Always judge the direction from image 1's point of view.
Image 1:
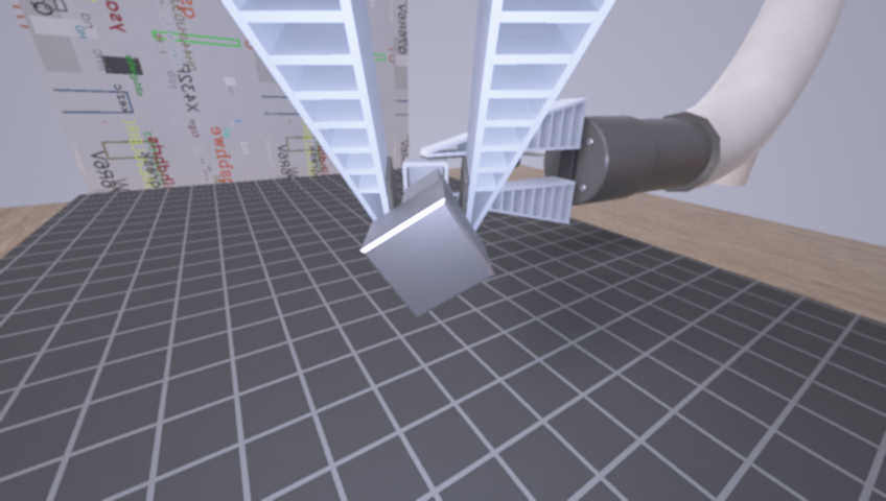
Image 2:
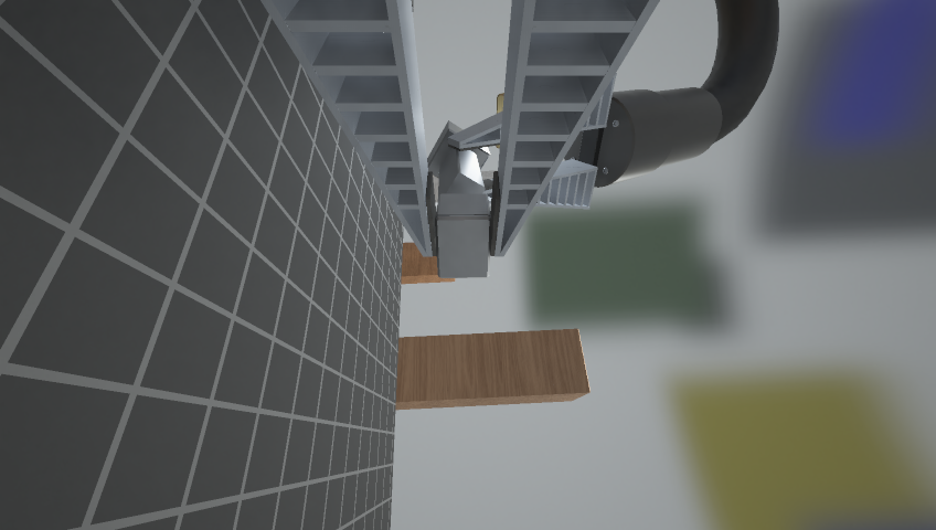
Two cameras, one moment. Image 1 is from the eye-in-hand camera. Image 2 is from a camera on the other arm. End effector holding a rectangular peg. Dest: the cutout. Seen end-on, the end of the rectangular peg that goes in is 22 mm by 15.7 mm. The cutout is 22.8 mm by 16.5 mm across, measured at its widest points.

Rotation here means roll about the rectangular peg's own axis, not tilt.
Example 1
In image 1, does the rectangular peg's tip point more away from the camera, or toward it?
away
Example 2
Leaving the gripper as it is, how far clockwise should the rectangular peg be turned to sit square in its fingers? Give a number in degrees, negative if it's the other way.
32
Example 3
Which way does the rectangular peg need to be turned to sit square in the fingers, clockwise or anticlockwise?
clockwise
